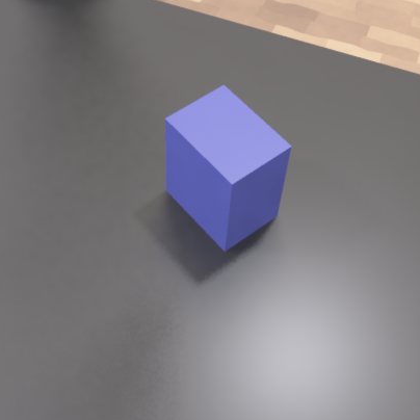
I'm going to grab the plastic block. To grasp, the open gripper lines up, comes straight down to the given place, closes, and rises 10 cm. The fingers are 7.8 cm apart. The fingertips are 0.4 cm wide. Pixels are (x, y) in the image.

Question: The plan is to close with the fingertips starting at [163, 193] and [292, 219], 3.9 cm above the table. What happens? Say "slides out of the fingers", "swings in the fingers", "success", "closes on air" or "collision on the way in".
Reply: slides out of the fingers
